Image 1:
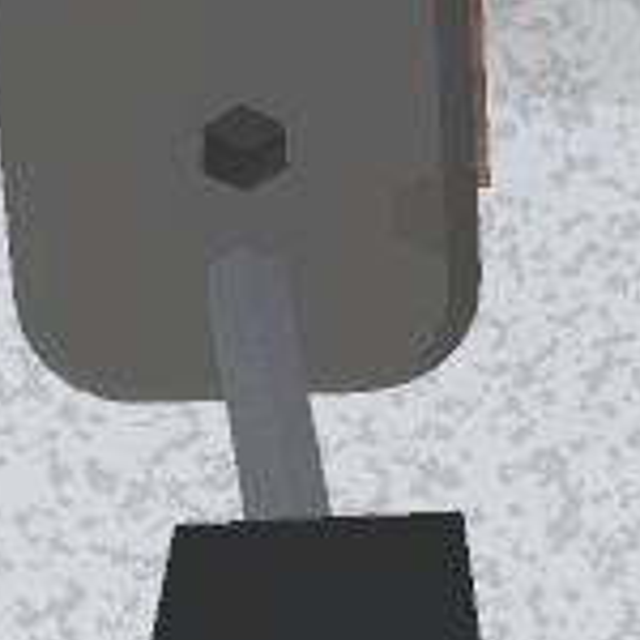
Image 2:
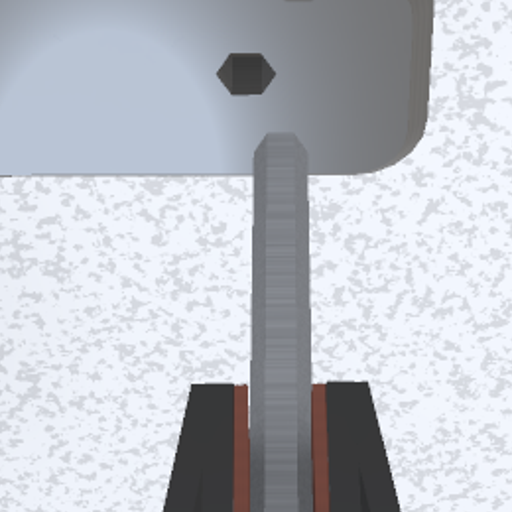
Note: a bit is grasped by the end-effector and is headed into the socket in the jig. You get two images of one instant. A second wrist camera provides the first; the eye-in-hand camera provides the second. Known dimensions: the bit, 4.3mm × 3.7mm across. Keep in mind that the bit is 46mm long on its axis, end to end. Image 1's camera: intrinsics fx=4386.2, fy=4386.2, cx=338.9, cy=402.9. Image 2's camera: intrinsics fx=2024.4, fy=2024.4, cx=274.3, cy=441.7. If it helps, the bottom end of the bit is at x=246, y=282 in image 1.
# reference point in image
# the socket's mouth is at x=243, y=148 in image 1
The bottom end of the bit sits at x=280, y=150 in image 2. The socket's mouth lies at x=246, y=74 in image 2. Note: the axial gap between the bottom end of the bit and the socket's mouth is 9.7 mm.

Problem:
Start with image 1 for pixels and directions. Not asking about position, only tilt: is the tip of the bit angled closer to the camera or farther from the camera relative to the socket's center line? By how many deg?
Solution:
0 deg

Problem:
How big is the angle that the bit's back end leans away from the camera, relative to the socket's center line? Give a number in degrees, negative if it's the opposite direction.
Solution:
0

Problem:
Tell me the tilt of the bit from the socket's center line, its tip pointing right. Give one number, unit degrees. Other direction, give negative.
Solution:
-5

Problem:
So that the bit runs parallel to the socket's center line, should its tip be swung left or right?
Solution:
right

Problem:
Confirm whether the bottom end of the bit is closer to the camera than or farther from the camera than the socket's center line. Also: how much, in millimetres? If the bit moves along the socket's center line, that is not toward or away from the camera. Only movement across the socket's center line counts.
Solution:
farther, 2.9 mm

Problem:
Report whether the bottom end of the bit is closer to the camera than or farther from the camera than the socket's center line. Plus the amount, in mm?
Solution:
farther, 2.9 mm
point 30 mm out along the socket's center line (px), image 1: x=235, y=421
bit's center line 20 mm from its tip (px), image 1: x=280, y=474
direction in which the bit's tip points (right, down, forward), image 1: [-0.10, -0.46, 0.88]
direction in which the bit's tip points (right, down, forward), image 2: [0.00, -0.69, 0.72]
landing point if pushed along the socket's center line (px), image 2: x=281, y=73
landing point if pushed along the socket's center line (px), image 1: x=248, y=199

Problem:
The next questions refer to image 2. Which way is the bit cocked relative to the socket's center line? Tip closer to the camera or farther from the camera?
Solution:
farther

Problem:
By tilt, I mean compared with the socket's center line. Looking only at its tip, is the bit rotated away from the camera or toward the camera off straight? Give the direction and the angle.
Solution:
Away from the camera, 5°
